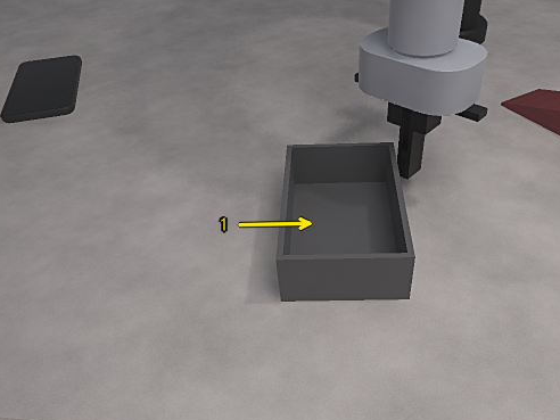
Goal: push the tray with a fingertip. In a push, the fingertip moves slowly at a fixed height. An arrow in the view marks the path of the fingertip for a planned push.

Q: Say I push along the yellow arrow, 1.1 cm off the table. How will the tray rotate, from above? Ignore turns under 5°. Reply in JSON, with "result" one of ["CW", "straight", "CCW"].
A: {"result": "straight"}
